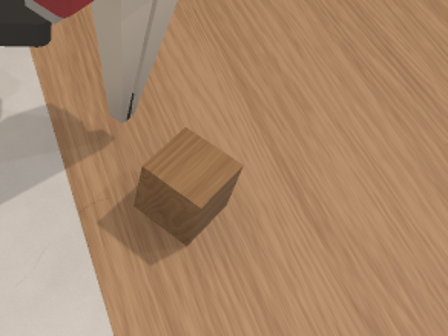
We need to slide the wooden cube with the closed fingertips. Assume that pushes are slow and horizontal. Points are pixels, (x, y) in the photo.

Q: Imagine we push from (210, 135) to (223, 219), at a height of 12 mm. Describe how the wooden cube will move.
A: It slides, and turns clockwise by about 40° (seen from above).
